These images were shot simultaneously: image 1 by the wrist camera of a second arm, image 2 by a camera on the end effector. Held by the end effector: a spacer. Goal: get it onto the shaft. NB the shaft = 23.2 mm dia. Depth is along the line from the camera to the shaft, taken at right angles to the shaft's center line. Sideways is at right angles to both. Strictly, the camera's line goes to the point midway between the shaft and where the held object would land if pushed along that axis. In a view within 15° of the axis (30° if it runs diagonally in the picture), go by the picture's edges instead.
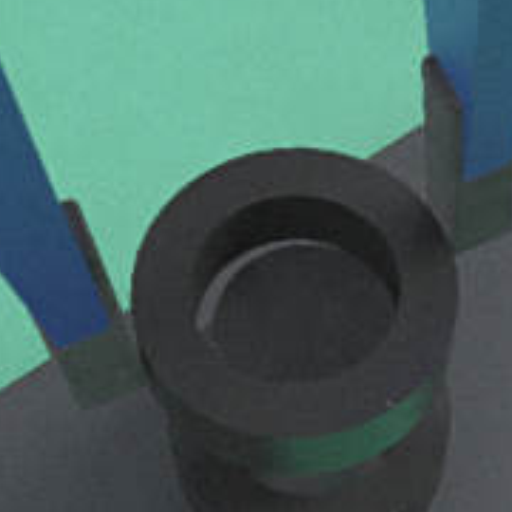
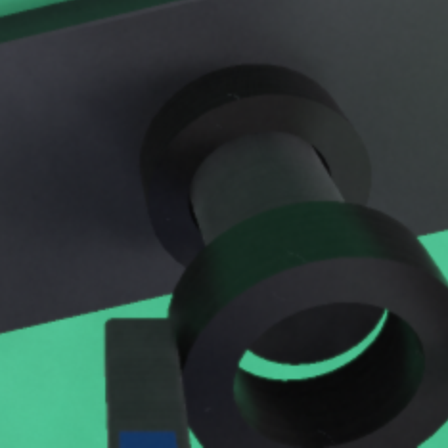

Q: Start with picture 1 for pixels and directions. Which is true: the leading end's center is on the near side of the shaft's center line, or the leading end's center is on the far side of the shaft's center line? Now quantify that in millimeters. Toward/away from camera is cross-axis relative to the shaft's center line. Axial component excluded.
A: 1.0 mm to the near side
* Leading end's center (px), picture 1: x=296, y=329
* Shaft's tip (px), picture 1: x=306, y=325
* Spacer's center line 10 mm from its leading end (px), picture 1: x=295, y=291
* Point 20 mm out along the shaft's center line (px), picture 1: x=303, y=247
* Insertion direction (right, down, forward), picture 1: [-0.03, 0.48, 0.88]
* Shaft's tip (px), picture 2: x=309, y=303
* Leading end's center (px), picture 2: x=301, y=313
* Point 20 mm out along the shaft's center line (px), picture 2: x=363, y=424
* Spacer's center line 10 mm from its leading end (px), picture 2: x=326, y=370
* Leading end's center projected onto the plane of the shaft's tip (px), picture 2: x=299, y=306
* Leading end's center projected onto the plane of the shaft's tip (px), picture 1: x=297, y=333
